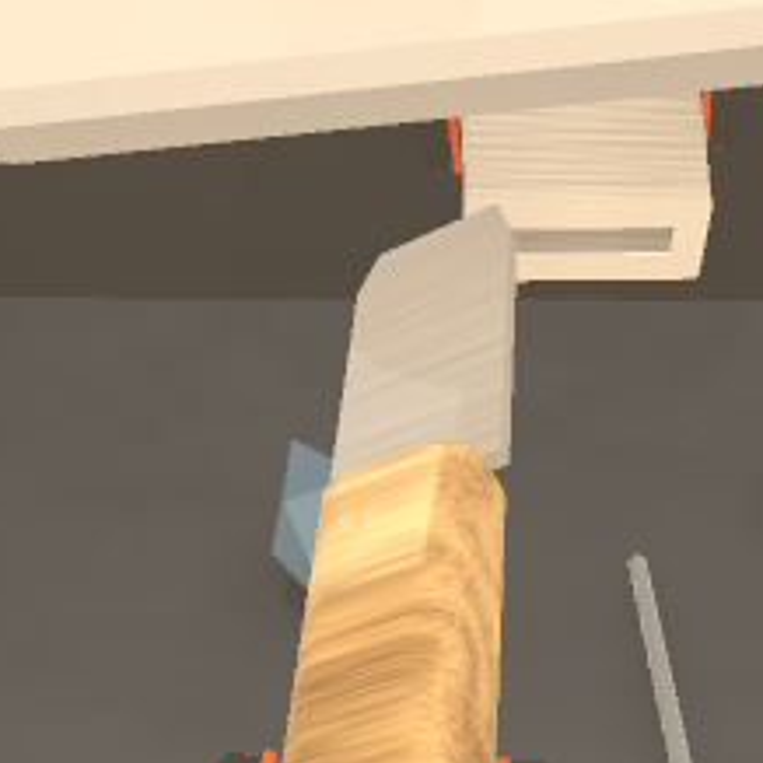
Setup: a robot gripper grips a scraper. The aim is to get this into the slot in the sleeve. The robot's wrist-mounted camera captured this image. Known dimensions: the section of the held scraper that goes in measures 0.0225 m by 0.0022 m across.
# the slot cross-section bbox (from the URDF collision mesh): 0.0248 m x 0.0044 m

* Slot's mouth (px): (584, 242)
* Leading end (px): (439, 233)
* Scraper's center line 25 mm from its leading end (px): (428, 349)
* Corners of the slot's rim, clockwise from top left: (497, 231), (673, 229), (669, 253), (497, 255)
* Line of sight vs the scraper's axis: 32 degrees
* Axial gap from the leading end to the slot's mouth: 6.8 mm
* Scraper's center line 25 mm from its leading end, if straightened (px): (438, 381)
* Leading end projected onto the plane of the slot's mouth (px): (439, 195)

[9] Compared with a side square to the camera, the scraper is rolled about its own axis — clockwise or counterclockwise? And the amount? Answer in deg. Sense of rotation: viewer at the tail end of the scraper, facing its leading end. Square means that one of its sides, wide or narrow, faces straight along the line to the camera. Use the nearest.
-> 33 degrees counterclockwise

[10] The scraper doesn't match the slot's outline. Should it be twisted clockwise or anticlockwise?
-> clockwise

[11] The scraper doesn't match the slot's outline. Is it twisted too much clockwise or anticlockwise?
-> anticlockwise

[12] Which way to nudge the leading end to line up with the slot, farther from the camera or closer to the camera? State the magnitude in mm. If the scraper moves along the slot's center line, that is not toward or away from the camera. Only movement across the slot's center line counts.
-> 9.3 mm farther

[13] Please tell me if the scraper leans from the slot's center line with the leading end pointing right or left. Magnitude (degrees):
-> 2 degrees right

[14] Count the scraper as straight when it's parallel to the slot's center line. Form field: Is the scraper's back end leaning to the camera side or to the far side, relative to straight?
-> The back end leans 12° to the camera side.
